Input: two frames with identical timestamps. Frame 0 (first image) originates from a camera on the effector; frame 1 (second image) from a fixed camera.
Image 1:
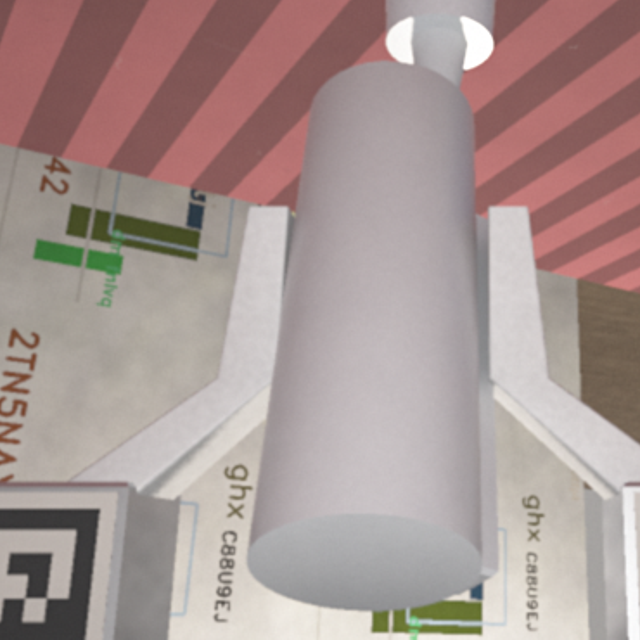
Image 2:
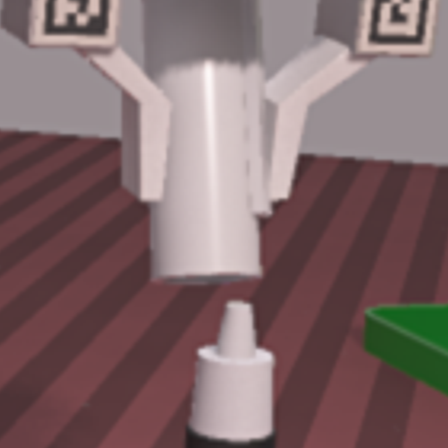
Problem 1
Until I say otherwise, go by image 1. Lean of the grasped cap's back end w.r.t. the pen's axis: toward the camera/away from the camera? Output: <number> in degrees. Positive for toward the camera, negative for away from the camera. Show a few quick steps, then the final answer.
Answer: If it were straight, the grasped cap would be seen about 61° from end-on
It's seen about 43° from end-on
Its back end leans 61 - 43 = 18° toward the camera, so its leading end points away from the camera
Answer: +18

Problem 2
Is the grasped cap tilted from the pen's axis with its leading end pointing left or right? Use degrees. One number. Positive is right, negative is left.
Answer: 0

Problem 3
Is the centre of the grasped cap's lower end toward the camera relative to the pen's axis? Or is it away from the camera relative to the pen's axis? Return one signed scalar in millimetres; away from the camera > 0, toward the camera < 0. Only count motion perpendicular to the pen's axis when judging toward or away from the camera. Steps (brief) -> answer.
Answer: Image 1: leading end at (392, 123), pen at (437, 106)
Image 2: leading end at (206, 279), pen at (238, 305)
Let g be the gap along the axis, d the offset away from image 1's camera, and s the offset to the right in image 1
s ≈ -5.7 mm
In image 1 it looks 2.2 mm out along the axis: 0.87 g + 0.49 d + 0.01 s = 2.2
In image 2 it looks 4.5 mm out along the axis: 0.97 g - 0.21 d + 0.08 s = 4.5
Solving: g = 4.4 mm, d = -3.2 mm
Answer: -3.2

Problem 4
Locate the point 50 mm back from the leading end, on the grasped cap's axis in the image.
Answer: (369, 495)

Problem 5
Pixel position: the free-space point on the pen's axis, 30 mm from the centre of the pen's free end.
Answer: (431, 328)

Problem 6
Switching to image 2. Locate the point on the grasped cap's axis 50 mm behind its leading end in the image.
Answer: (195, 21)

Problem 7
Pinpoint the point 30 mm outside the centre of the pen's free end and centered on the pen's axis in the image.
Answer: (248, 149)

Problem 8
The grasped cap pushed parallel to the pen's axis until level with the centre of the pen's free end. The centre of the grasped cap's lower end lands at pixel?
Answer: (205, 302)

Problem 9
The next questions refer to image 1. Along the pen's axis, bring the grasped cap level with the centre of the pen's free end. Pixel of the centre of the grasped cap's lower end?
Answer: (393, 92)

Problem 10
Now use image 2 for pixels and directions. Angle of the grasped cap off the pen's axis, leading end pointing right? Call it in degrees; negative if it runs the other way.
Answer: +6

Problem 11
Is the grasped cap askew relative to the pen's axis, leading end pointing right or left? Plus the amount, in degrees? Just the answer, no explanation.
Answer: right, 6 degrees
